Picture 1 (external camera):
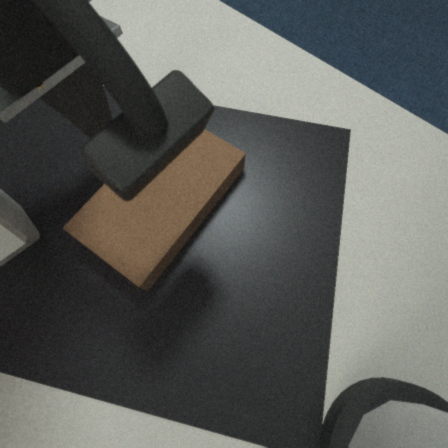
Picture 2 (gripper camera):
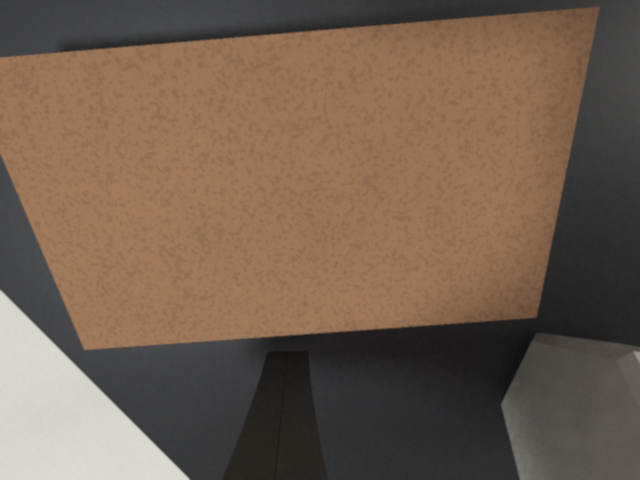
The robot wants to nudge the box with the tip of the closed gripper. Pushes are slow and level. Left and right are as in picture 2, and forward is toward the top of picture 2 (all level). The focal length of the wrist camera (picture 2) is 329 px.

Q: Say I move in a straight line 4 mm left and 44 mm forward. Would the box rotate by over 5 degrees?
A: Yes.
